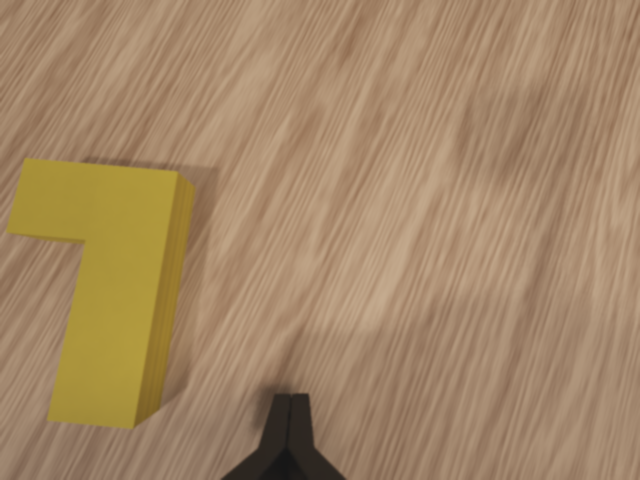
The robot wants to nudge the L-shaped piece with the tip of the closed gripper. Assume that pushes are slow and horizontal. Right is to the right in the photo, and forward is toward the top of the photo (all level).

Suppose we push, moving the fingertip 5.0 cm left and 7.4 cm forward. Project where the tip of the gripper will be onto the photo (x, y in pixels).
(166, 213)

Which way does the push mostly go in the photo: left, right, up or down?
up

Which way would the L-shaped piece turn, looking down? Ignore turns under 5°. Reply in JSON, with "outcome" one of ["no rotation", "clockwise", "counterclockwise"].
{"outcome": "counterclockwise"}
